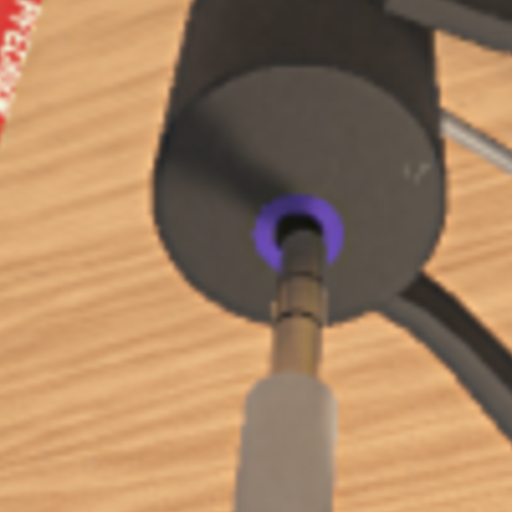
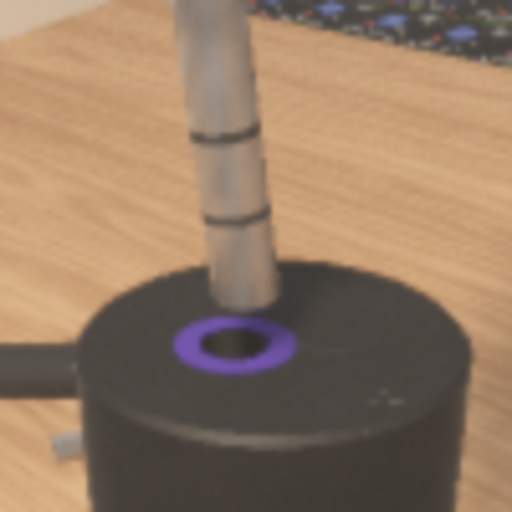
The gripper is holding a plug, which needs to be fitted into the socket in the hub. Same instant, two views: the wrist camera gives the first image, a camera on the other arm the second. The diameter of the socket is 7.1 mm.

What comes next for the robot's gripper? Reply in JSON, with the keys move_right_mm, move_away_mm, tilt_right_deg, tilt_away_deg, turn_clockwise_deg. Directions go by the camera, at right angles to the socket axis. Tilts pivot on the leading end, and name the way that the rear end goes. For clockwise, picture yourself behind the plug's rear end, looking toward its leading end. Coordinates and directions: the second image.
{"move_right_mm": -1.4, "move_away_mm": 0.6, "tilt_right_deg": 6, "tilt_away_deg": 1, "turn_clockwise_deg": 0}
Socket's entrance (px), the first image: [298, 235]
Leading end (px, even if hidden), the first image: [305, 246]
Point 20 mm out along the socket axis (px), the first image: [293, 320]
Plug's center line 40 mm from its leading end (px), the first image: [286, 469]
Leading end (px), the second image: [248, 303]
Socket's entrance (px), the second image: [234, 343]
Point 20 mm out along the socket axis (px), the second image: [231, 140]
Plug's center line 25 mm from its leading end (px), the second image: [212, 32]
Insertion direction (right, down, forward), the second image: [0.00, 0.79, 0.61]
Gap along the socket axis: 5 mm
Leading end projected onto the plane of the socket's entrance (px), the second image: [248, 346]
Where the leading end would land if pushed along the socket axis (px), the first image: [306, 228]
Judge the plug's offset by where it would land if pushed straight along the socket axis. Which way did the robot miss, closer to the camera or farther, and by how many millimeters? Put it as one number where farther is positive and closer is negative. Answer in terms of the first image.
-1 mm
